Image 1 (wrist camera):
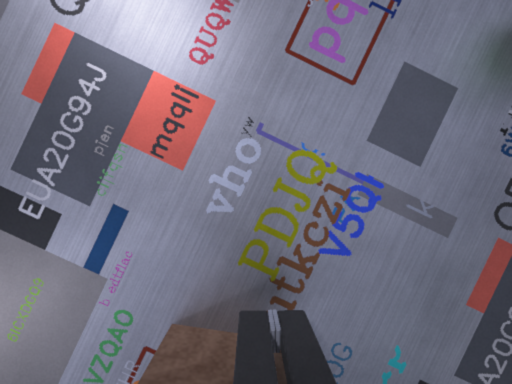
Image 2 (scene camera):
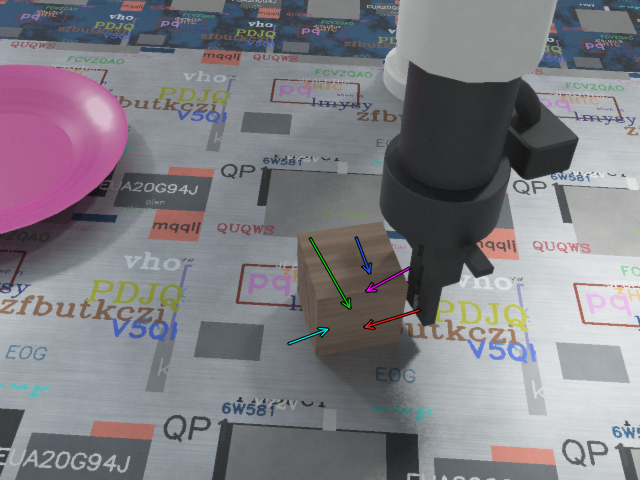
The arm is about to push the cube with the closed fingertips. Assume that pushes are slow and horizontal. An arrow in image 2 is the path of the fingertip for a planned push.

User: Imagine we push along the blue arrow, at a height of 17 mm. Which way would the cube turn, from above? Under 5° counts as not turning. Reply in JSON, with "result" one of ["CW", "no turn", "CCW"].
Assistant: {"result": "CW"}
